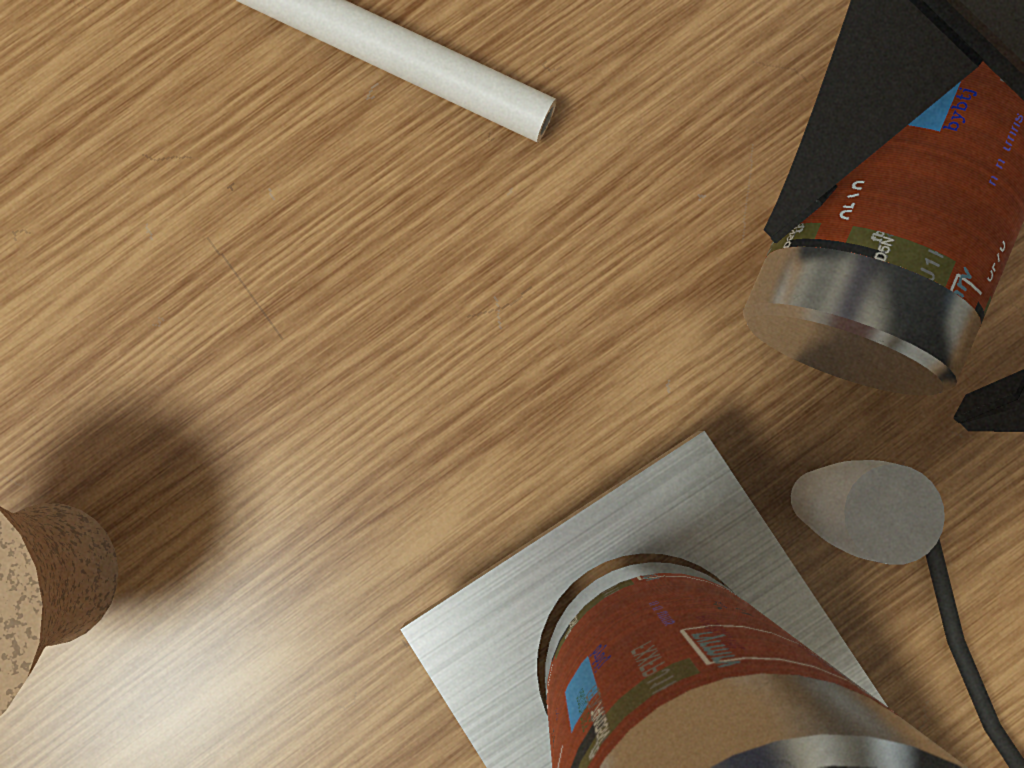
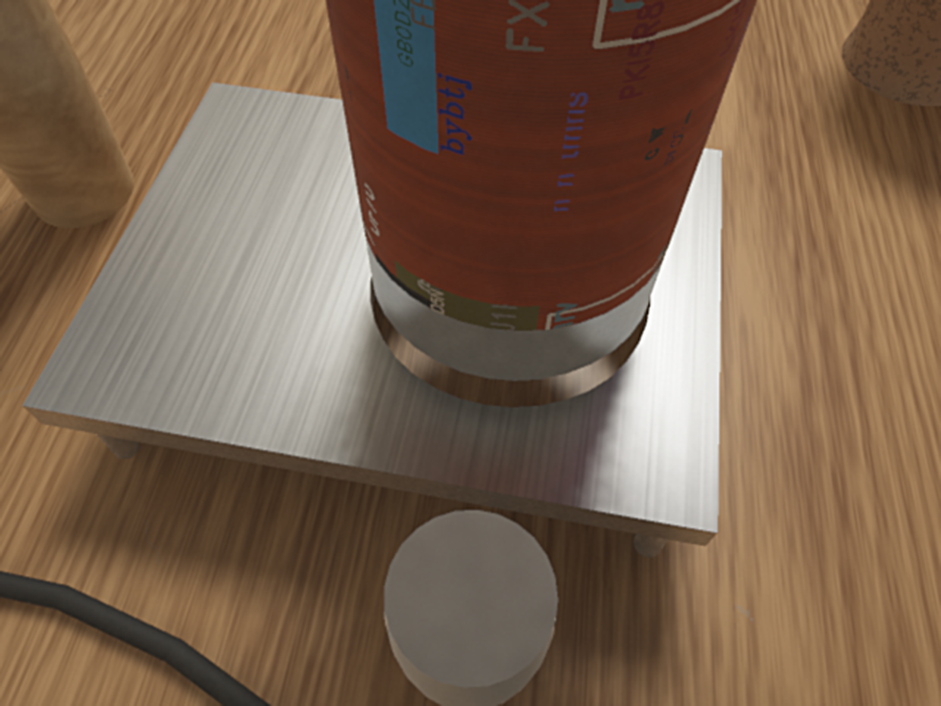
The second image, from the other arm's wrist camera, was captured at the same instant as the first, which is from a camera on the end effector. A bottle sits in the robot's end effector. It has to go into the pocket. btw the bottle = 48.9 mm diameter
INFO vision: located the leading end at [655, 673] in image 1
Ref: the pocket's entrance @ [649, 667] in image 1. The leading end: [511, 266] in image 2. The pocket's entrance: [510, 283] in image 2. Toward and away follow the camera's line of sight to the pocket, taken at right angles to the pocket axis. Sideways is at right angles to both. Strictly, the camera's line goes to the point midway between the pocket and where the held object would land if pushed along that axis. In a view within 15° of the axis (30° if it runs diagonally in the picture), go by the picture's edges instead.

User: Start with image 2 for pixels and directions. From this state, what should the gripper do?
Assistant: It's lined up and straight, so push it straight in.
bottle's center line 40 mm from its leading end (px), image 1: [694, 743]
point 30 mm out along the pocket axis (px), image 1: [675, 713]
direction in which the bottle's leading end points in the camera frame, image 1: [0.02, 0.07, 1.00]
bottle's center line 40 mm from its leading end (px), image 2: [528, 70]
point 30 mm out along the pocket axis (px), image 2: [520, 158]
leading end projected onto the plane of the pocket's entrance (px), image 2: [509, 286]
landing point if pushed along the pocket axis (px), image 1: [651, 665]
